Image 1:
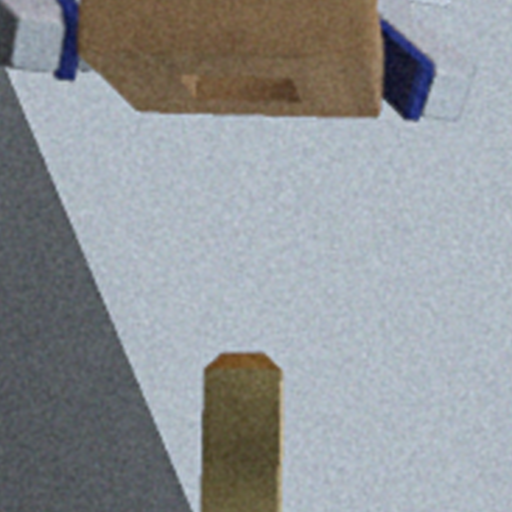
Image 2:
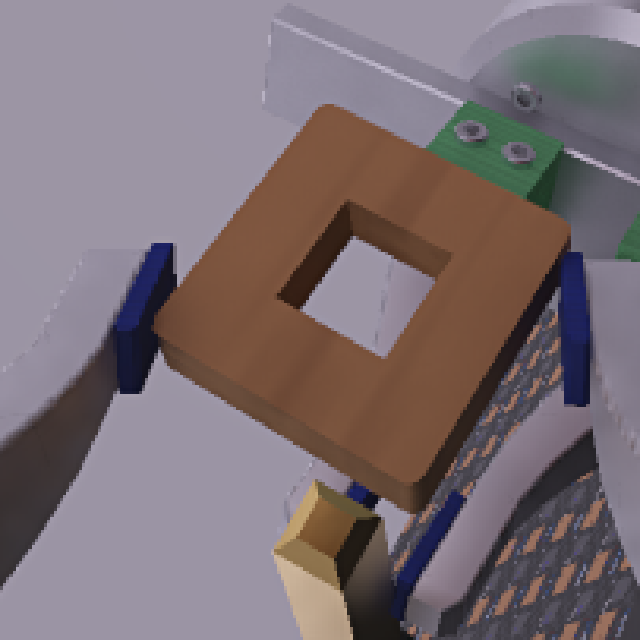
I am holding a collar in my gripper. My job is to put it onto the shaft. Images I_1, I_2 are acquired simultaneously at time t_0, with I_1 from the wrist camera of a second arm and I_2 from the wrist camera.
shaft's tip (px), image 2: (326, 528)

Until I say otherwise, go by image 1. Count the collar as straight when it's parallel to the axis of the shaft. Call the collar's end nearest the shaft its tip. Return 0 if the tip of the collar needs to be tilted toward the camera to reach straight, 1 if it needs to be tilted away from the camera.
0
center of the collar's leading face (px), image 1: (241, 89)

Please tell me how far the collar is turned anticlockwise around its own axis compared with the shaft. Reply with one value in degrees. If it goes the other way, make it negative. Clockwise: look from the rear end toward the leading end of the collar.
-3

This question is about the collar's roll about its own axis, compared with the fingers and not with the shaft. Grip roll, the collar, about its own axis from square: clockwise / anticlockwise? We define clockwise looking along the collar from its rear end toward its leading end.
clockwise
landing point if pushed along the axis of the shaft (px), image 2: (385, 421)
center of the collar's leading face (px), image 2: (370, 311)
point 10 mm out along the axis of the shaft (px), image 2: (317, 494)
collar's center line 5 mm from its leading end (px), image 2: (366, 285)
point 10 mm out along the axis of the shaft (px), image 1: (247, 263)
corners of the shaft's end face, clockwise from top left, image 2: (319, 497), (356, 518), (334, 559), (296, 537)

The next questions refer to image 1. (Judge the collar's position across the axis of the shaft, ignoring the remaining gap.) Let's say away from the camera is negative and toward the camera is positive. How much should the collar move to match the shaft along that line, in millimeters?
-12 mm

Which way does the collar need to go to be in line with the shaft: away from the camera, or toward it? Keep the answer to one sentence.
It needs to go away from the camera.
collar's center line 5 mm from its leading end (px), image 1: (243, 41)
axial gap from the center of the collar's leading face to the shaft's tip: 27 mm
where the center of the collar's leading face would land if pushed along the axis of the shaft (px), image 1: (236, 347)
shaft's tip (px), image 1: (245, 353)

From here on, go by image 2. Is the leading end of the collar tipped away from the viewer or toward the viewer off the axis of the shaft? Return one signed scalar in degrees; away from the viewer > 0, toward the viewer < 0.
-2

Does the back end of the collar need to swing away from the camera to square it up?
No
